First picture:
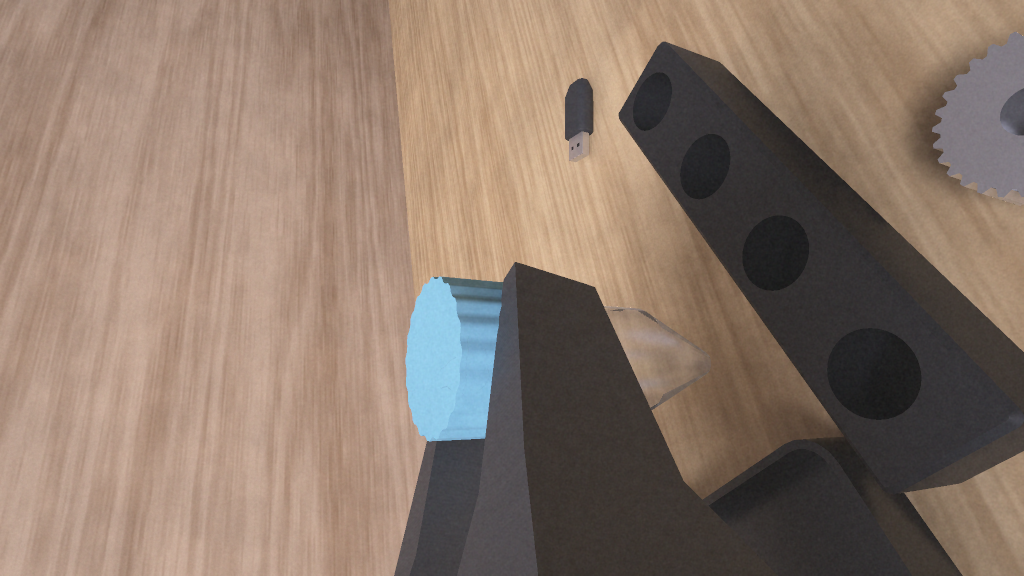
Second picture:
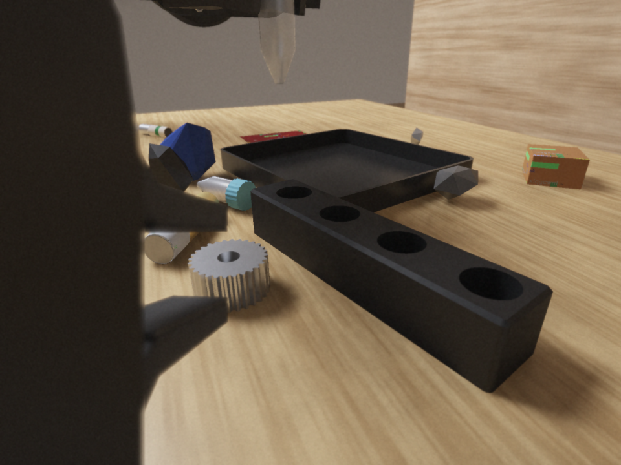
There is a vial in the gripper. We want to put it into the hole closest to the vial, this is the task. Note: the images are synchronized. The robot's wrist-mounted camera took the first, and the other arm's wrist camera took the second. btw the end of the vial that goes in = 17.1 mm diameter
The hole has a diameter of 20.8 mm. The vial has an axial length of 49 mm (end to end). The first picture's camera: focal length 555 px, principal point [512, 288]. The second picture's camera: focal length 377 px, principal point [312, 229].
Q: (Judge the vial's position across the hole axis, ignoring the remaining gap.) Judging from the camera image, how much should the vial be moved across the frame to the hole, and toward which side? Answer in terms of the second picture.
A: 5.5 mm toward the right
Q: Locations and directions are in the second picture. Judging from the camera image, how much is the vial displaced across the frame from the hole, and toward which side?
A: 5.5 mm toward the left
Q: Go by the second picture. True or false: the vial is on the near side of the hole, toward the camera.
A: True
